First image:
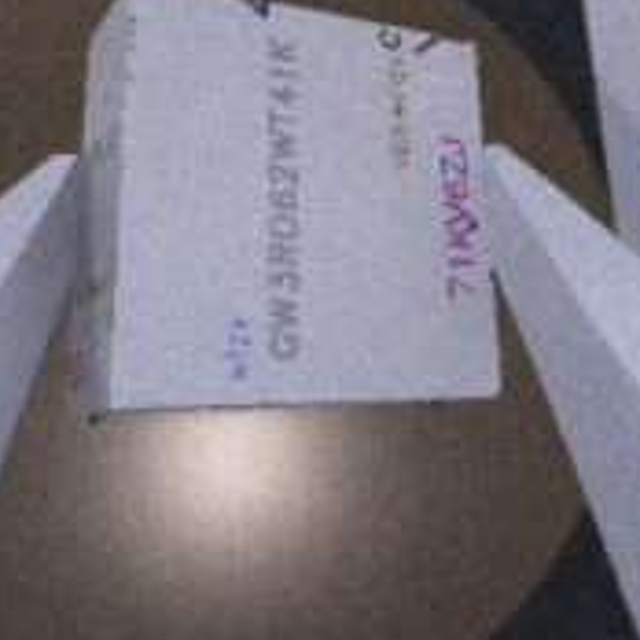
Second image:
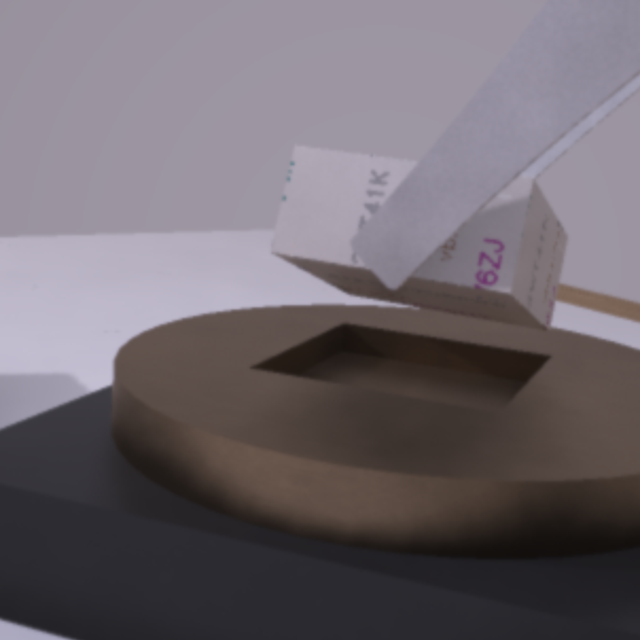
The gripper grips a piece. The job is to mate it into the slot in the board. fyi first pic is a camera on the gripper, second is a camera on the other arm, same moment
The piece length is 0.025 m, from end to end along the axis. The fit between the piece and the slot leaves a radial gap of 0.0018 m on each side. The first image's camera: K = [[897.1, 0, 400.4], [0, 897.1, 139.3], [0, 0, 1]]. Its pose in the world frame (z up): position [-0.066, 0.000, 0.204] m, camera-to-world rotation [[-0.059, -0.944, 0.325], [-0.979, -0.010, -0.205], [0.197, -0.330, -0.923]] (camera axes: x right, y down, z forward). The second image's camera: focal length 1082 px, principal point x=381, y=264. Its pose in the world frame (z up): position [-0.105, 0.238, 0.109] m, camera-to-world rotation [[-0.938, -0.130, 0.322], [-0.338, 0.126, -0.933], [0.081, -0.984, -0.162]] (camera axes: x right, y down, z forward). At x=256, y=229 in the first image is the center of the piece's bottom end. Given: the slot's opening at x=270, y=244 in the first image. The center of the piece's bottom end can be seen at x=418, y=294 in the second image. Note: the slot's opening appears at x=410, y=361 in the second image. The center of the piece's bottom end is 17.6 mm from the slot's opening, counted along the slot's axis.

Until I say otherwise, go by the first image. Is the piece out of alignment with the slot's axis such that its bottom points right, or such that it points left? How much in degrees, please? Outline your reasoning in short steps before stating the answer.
Bottom at x=256, y=229
20 mm back along its center line: x=308, y=202
If it were straight, that would be at x=263, y=196
The difference has a component of 45.7 px right
At about 7.04 px/mm, that's 45.7 / 7.04 = 6.5 mm
Its back end leans asin(6.5 / 20) = 19° that way, so its bottom points left
Answer: Left, 19°
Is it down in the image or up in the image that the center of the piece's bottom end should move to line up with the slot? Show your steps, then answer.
Bottom at x=256, y=229, slot at x=270, y=244
Gap along the axis ≈ 17.6 mm
Pushed straight in, it lands at x=251, y=253
Its miss has a component of 9.4 px down in the image
Scale that way ≈ 5.43 px/mm
Offset = 9.4 / 5.43 = 1.7 mm
Answer: Up
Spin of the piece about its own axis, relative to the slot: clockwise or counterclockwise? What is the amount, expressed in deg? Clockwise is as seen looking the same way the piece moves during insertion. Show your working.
Across its bottom, its midline runs from x=256, y=409 to x=257, y=70
Matched to the slot, that would run from x=256, y=409 to x=256, y=70
So it's rolled about 0°
Answer: 0°
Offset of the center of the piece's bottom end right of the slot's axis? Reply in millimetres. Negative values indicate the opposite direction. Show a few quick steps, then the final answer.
Bottom at x=256, y=229, slot at x=270, y=244
Gap along the axis ≈ 17.6 mm
Pushed straight in, it lands at x=251, y=253
Its miss has a component of 17.8 px left
Scale that way ≈ 5.58 px/mm
Offset = 17.8 / 5.58 = 3.2 mm
Answer: -3.2
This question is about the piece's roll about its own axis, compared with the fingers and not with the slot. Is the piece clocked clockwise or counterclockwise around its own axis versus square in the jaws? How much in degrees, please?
Clockwise, 1°
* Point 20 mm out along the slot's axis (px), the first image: x=277, y=216
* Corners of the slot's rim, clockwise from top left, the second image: x=248, y=368, x=344, y=322, x=552, y=355, x=499, y=412
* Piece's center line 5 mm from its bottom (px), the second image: x=423, y=274
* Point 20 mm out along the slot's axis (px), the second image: x=417, y=281
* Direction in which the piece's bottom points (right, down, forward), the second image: [-0.21, 0.97, -0.14]
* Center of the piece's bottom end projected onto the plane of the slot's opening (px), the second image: x=412, y=365
